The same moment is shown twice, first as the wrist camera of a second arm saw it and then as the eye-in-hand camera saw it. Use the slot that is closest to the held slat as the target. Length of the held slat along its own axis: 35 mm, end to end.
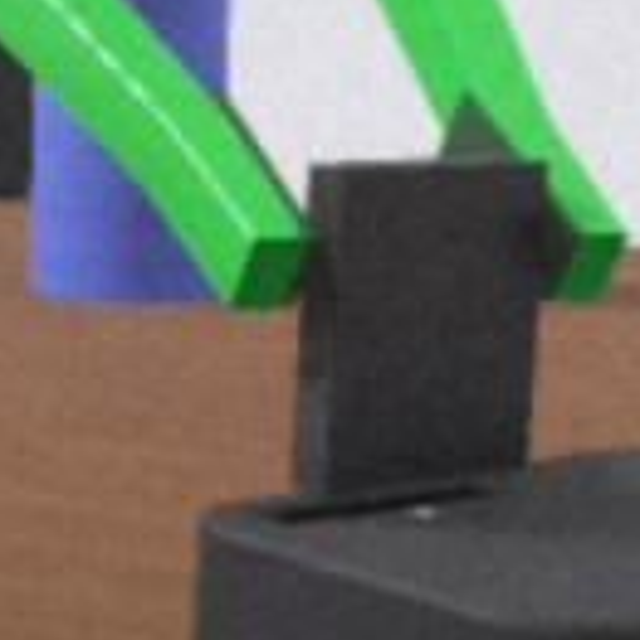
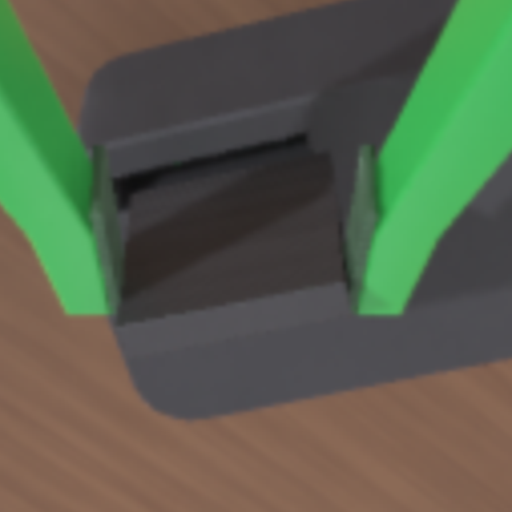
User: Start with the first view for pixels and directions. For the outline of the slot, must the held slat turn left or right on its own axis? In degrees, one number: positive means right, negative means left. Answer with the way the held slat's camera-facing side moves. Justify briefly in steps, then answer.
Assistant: Across its leading end, its midline runs from (393, 472) to (429, 482)
Matched to the slot, that would run from (393, 472) to (429, 482)
So it's rolled about 0°
Answer: 0
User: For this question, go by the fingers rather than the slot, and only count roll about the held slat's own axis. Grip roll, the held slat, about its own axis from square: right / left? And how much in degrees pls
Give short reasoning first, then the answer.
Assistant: Across its leading end, its midline runs from (393, 472) to (429, 482)
Square in the fingers, that would run from (398, 472) to (424, 483)
So it's rolled about 14° right
Answer: 14 degrees right
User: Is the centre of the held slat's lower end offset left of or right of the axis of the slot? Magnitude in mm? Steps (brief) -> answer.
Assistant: Leading end at (411, 477), slot at (378, 502)
Gap along the axis ≈ 2.7 mm
Pushed straight in, it lands at (410, 501)
Its miss has a component of 31.2 px right
Scale that way ≈ 9.14 px/mm
Offset = 31.2 / 9.14 = 3.4 mm
Answer: 3.4 mm right
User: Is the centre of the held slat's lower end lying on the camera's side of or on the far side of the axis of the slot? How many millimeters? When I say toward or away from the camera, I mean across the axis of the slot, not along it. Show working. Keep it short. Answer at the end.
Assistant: The first view: leading end at (411, 477), slot at (378, 502)
The second view: leading end at (234, 187), slot at (210, 176)
Let g be the gap along the axis, d the offset away from the first view's camera, and s the offset to the right in the first view
s ≈ 3.4 mm
In the first view it looks 3.0 mm out along the axis: 0.98 g + 0.21 d = 3.0
In the second view it looks 1.5 mm out along the axis: 0.48 g - 0.77 d + 0.42 s = 1.5
Solving: g = 2.7 mm, d = 1.6 mm
Answer: 1.6 mm to the far side
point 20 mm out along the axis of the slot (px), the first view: (389, 325)
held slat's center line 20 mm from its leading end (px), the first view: (423, 300)
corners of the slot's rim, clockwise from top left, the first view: (251, 512), (459, 482), (499, 493), (290, 523)
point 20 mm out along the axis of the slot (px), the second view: (208, 243)
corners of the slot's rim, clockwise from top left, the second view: (106, 181), (305, 135), (314, 171), (118, 215)
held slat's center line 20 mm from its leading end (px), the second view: (233, 258)
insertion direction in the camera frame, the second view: [0.00, -0.61, 0.79]
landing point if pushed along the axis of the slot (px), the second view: (234, 178)
